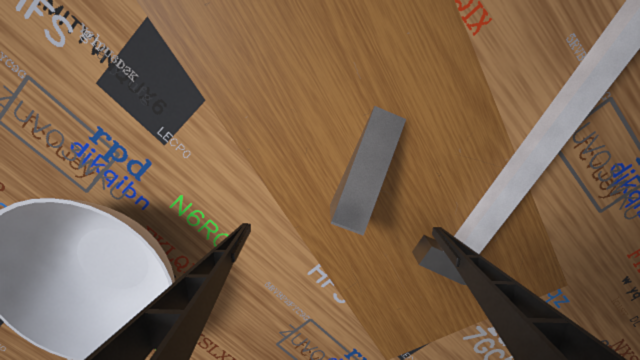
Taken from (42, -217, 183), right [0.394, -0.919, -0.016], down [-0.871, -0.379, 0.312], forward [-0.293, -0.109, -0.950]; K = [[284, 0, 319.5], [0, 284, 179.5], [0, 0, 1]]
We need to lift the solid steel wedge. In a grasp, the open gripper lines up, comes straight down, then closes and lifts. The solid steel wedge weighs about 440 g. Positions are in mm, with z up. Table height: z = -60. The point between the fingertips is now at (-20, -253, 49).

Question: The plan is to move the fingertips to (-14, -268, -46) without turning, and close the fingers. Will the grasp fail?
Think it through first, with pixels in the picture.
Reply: Open fingertips: (298, 174) and (410, 176)
Their height above the table: 14 mm
Way in: clear.
The fingers overlap it by 12 mm from their tips.
Width at the pads: 30 mm
Once gripped, the pads press on it about 15° from head-on.
Weight: about 440 g
Center of mass: (360, 182), 6 mm horizontally from the middle of where it's gripped
The pads can hold that.
Answer: No

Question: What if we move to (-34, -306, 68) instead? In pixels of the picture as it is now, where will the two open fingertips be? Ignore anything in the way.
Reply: (333, 307) and (525, 311)

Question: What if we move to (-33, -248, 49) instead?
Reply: (234, 244) and (411, 248)
